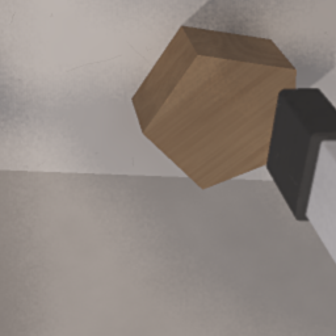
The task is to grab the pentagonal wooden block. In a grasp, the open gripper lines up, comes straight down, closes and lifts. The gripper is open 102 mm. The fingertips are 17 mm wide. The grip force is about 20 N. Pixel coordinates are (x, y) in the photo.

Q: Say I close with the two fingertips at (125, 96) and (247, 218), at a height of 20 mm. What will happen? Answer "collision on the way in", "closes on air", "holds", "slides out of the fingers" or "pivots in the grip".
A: holds
